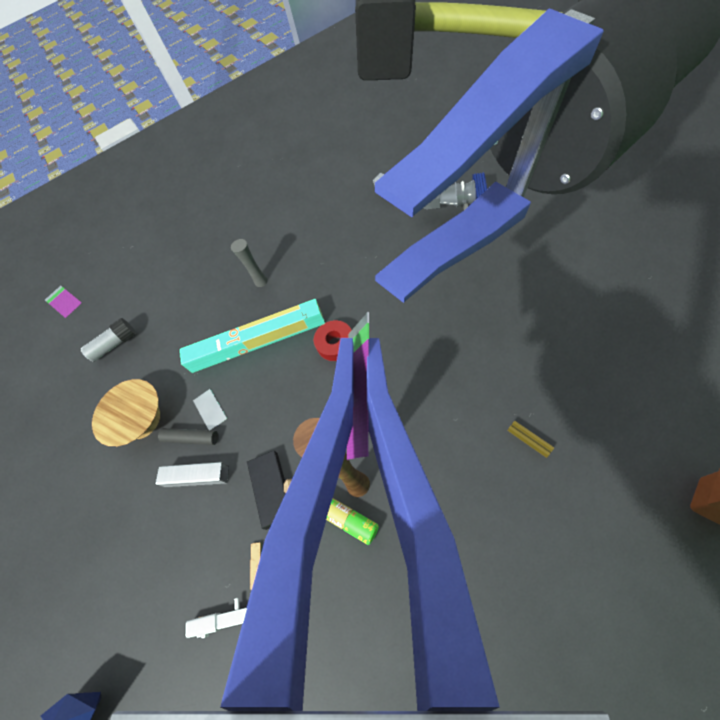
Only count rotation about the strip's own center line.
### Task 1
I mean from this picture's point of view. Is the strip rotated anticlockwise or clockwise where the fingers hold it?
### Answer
clockwise
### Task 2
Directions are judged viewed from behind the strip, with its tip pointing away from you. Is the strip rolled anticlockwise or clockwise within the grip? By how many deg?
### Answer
clockwise, 18°
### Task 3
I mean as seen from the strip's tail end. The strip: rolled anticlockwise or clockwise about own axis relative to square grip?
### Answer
clockwise
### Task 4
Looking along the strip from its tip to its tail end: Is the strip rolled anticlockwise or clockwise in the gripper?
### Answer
anticlockwise
